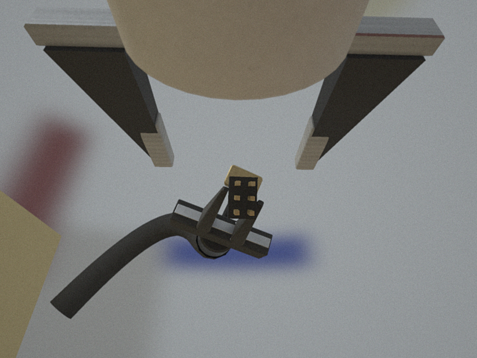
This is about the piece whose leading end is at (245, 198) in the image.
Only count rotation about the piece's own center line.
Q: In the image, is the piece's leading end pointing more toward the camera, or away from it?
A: toward
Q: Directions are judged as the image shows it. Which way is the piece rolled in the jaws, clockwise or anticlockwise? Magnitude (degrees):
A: 19° anticlockwise
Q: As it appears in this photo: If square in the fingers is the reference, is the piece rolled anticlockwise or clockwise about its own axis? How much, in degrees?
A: 19° anticlockwise
